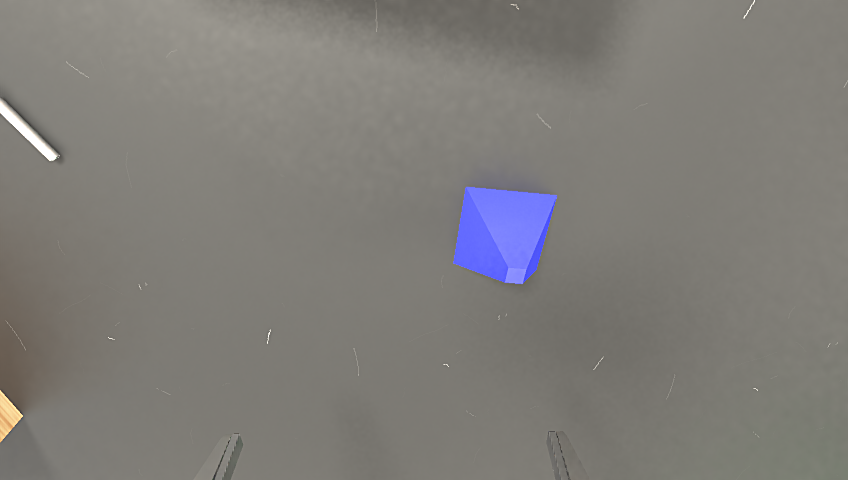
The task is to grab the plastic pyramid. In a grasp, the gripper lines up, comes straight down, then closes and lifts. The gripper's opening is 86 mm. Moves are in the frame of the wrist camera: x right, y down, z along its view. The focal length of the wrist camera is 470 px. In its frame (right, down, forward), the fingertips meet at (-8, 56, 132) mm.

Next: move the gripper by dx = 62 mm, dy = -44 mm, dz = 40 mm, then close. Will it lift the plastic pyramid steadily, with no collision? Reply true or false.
true

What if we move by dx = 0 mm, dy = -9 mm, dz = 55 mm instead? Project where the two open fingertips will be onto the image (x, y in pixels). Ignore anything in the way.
(295, 357) and (510, 355)

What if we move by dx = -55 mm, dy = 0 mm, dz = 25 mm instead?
(108, 406) and (363, 404)
